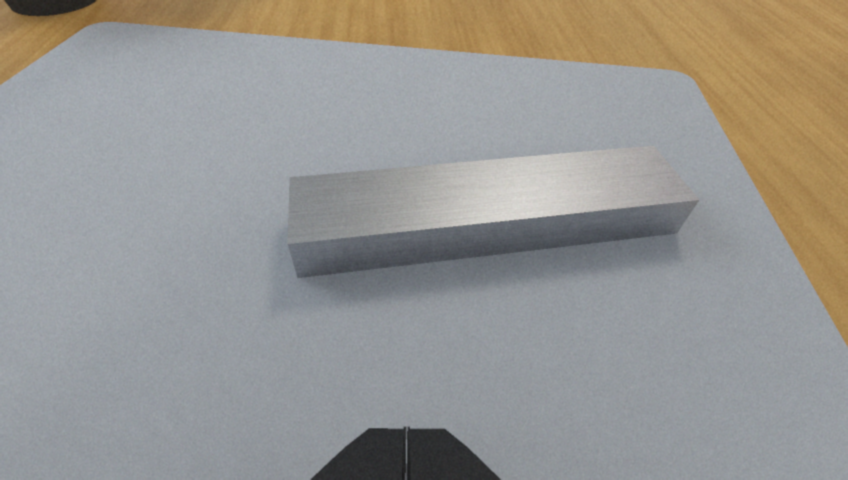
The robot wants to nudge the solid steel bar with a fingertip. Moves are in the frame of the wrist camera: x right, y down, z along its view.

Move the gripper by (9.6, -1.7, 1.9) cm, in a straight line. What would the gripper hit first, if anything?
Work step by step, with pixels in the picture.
Path of the gripper's tip: (406, 453) to (757, 359)
Height above the table: 1.3 cm to 1.3 cm
Nothing is in the way.
Answer: Nothing

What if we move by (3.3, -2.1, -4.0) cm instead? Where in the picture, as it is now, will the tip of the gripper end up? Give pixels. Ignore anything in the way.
(626, 442)

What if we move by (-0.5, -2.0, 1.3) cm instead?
(388, 352)

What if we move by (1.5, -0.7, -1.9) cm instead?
(480, 463)
